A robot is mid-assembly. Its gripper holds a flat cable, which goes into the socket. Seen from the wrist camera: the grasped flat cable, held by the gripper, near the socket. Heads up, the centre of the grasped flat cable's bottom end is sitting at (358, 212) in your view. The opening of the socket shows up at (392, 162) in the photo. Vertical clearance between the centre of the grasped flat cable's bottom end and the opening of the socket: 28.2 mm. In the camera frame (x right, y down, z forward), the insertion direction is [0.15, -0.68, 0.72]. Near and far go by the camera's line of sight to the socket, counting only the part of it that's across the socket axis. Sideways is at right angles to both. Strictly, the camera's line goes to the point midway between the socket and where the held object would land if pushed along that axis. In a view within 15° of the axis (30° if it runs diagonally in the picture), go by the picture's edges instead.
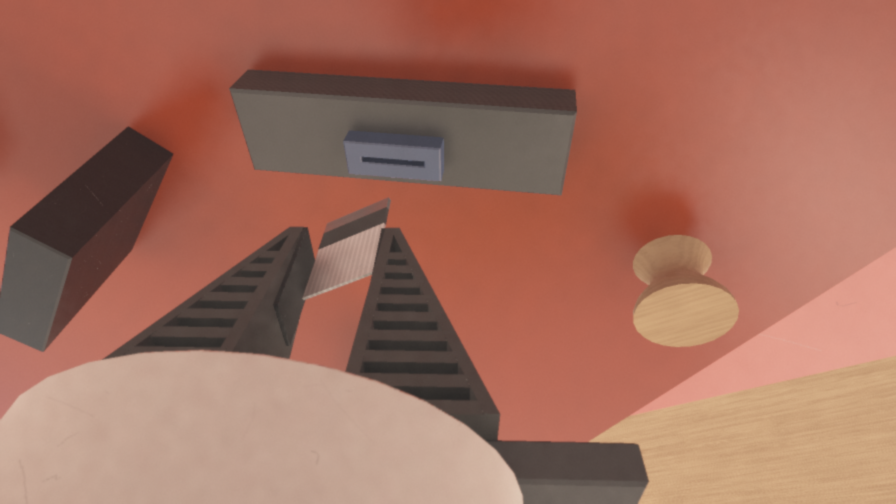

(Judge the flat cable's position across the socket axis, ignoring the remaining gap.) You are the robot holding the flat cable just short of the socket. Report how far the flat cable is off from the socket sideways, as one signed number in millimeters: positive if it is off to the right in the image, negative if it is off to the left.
-3 mm

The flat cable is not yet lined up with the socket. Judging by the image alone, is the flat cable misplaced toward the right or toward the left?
Toward the left

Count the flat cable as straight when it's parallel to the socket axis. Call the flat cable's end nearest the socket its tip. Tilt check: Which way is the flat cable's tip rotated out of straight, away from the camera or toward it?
The tip is rotated 6.2° away from the camera.

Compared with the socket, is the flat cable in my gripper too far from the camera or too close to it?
It's too close to the camera.

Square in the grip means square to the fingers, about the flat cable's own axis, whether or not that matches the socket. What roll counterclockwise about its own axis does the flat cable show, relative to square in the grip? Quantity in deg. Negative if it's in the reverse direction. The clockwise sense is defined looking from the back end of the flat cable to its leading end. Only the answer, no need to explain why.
+26.4

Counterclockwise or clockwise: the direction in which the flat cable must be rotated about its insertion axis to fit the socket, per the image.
clockwise

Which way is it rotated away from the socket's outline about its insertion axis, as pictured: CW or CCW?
CCW

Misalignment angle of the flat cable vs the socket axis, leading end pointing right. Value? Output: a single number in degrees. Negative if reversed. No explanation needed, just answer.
-4.9

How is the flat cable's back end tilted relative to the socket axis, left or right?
Right
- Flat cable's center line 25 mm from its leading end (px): (338, 283)
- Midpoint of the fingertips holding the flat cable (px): (348, 247)
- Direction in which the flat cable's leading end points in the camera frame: [0.03, -0.64, 0.77]
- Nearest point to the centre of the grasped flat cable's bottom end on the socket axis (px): (366, 225)
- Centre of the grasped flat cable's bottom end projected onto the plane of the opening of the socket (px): (385, 149)
